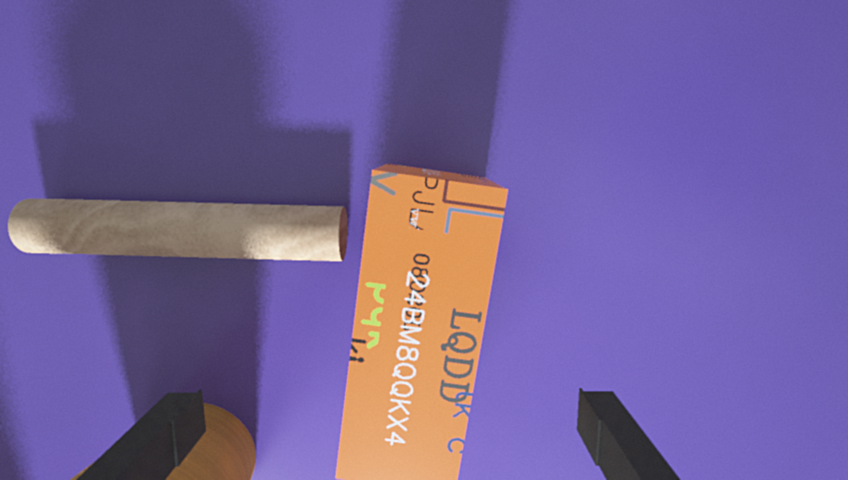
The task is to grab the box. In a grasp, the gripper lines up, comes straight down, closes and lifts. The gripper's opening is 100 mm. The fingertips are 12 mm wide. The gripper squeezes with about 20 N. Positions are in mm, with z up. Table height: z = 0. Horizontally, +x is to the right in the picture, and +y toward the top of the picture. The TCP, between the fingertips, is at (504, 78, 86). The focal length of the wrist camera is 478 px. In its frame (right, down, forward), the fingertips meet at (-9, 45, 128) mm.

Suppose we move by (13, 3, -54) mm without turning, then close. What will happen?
It's held firmly, and lifts cleanly.

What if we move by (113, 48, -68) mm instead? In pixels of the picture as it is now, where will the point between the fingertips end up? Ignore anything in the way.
(694, 202)

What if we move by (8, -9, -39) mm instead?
(422, 373)

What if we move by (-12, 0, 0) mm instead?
(346, 409)

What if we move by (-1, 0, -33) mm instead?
(393, 356)

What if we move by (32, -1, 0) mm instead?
(510, 413)

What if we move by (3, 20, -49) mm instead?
(407, 286)
